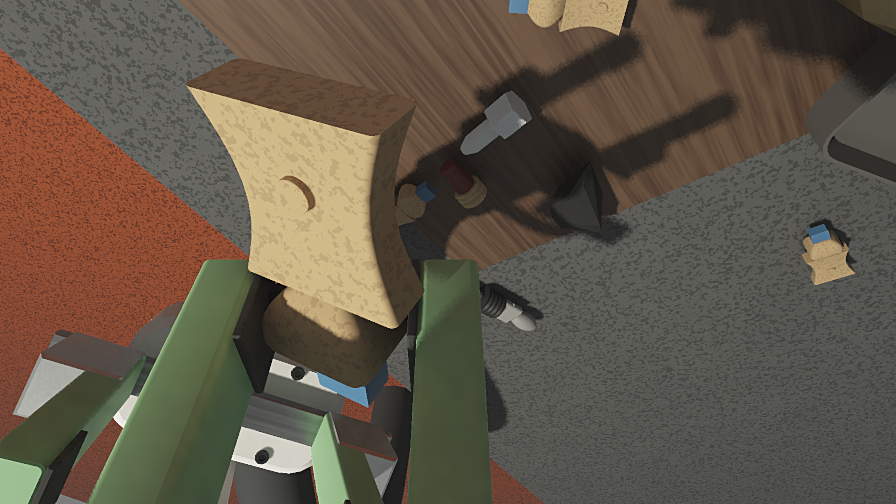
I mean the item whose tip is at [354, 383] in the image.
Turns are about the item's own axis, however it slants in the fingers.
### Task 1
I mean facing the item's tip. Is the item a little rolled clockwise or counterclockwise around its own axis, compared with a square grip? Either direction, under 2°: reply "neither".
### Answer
counterclockwise
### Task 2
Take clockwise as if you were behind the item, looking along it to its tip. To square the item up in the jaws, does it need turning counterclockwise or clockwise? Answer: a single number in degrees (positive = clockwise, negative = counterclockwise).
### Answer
-27.0
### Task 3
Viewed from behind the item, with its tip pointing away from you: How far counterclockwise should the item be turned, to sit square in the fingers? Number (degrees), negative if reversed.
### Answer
+27.0
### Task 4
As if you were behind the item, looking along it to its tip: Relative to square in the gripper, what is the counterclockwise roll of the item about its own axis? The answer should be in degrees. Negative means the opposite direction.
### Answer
-27.0
